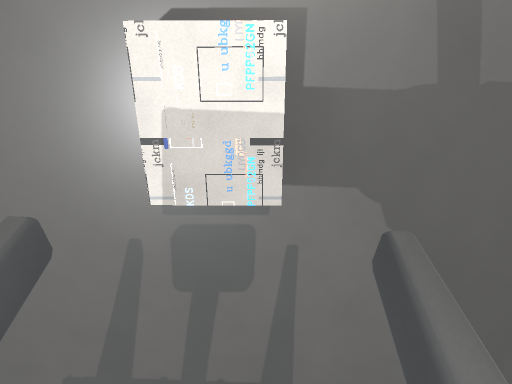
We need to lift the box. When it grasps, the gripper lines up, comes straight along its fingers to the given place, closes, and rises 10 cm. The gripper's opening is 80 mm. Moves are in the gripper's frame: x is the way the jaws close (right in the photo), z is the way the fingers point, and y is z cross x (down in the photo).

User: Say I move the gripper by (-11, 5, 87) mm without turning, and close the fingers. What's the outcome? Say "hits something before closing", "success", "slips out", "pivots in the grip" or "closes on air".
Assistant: success
